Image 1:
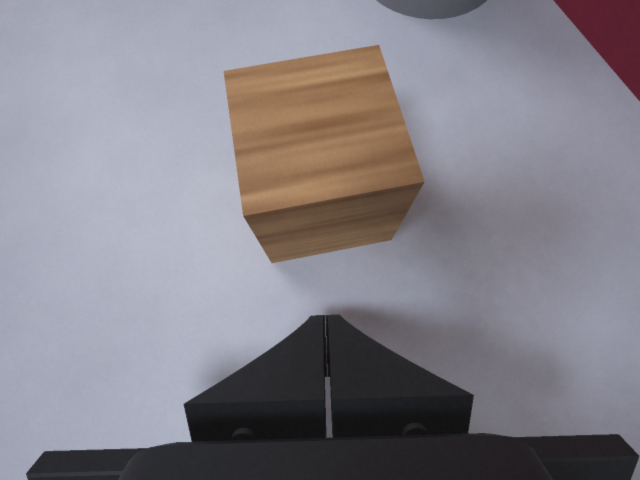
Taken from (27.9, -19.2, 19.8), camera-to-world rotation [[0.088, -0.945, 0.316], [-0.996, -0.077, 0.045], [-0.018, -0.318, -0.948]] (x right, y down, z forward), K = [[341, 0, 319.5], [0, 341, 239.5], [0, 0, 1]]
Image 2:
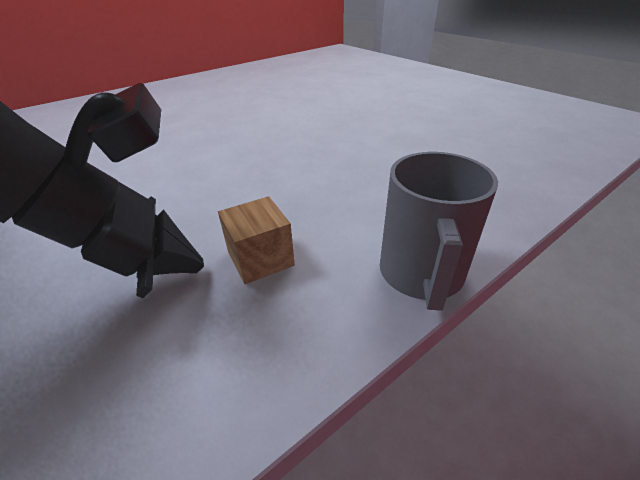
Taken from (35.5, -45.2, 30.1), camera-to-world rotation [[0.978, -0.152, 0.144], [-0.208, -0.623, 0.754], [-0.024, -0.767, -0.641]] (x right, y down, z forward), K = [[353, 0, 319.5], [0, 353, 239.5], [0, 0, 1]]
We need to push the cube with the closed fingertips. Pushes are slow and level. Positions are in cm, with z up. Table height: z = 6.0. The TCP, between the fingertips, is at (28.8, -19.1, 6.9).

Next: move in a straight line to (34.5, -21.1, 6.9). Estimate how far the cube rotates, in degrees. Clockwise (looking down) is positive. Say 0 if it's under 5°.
-34
